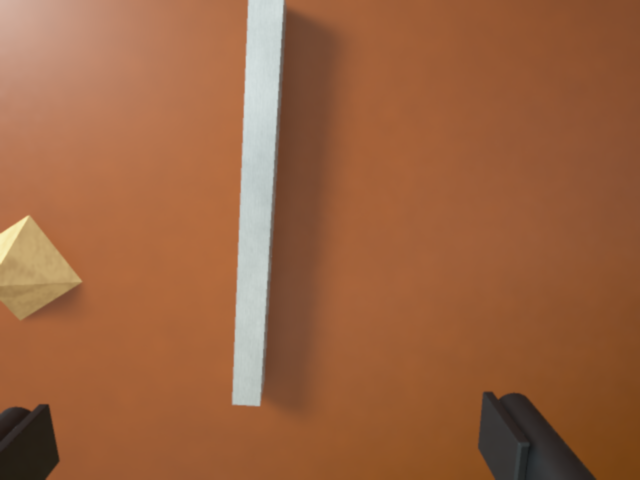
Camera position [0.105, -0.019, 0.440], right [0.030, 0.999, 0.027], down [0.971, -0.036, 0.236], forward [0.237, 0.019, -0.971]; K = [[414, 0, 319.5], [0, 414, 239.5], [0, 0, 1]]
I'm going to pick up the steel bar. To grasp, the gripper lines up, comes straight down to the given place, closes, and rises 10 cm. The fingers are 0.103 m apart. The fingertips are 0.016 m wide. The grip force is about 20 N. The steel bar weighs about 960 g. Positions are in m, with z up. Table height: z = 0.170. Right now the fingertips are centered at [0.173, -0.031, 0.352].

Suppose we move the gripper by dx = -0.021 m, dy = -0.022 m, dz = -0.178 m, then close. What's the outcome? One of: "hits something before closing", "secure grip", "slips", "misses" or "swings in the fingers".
secure grip
